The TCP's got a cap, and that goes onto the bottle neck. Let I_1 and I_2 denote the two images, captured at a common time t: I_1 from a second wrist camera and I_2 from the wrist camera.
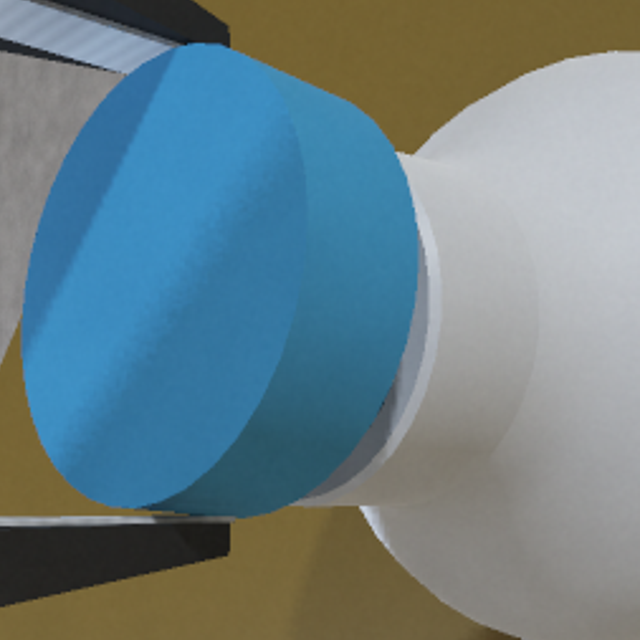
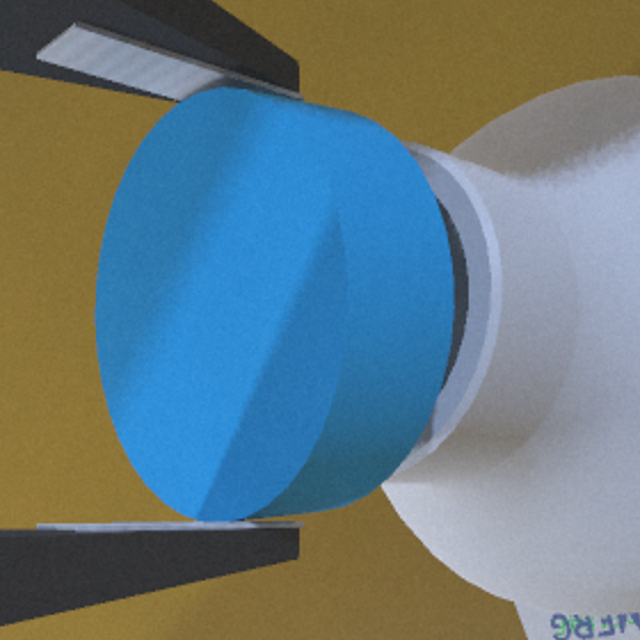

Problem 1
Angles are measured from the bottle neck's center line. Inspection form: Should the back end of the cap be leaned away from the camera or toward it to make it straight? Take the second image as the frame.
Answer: The back end should be leaned 2° toward the camera.

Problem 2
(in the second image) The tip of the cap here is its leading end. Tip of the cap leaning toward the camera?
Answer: Yes

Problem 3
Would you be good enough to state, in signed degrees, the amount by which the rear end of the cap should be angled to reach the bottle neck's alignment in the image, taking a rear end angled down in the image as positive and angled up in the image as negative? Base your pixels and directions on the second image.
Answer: -5°

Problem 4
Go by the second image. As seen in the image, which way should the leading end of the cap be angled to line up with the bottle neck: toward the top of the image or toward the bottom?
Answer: bottom

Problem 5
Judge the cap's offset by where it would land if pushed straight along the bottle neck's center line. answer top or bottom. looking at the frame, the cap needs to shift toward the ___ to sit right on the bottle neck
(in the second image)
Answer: top

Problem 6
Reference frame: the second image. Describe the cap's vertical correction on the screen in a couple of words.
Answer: Move it up

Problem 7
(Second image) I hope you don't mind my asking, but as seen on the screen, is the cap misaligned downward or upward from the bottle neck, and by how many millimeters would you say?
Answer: Downward, 2 mm

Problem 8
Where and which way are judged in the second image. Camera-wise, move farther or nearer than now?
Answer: Nearer

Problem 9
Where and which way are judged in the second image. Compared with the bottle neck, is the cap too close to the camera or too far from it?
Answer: Too far
